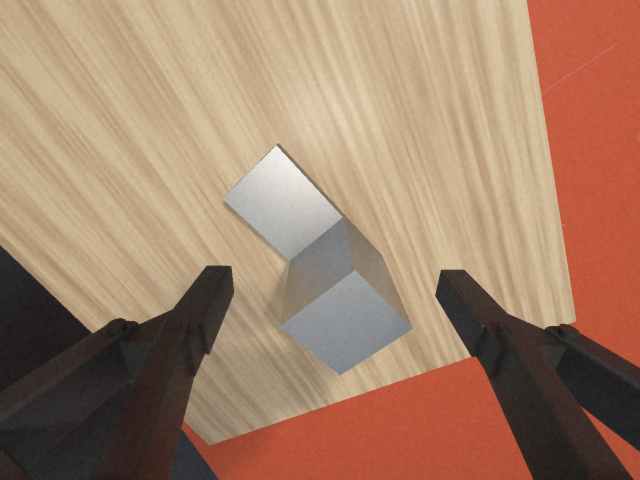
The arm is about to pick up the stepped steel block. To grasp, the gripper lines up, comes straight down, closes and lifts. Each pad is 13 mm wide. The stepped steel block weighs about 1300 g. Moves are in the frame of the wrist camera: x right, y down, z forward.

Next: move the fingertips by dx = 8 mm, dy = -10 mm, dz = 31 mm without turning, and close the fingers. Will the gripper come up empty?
Yes.

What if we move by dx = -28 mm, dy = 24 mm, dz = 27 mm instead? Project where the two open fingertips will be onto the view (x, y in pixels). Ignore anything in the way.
[191, 321] and [359, 323]

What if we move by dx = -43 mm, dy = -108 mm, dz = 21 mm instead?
[152, 39] and [328, 46]

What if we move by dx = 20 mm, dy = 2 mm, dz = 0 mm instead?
[285, 283] and [488, 287]

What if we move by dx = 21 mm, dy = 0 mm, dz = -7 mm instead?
[285, 282] and [501, 285]
